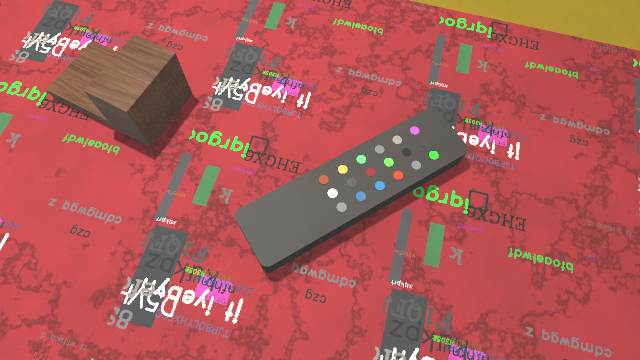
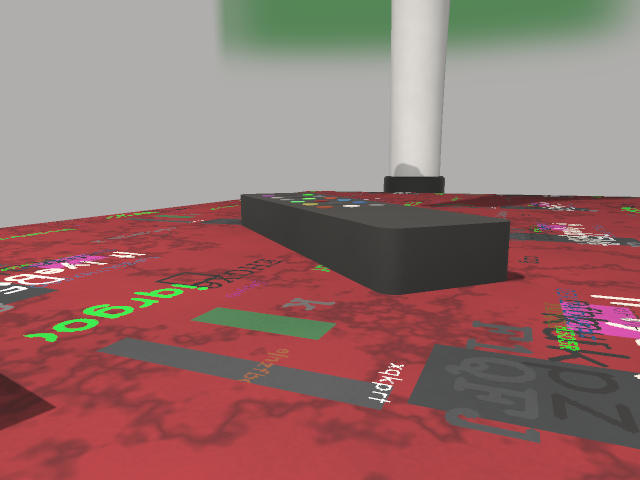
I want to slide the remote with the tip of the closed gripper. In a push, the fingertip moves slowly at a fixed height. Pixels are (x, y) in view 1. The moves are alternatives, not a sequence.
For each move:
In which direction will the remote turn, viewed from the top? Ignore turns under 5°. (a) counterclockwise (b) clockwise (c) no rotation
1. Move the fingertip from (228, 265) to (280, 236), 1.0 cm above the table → c
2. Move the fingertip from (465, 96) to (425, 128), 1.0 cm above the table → c
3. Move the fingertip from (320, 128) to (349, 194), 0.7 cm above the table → a
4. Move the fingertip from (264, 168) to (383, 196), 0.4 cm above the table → a
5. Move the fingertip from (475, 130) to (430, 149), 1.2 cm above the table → c
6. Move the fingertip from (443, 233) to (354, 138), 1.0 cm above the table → a
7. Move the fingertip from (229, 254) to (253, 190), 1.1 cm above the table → b
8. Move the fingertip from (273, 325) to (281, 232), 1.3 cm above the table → b
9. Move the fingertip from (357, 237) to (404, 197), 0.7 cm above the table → c
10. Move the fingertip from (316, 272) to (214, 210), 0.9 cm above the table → b
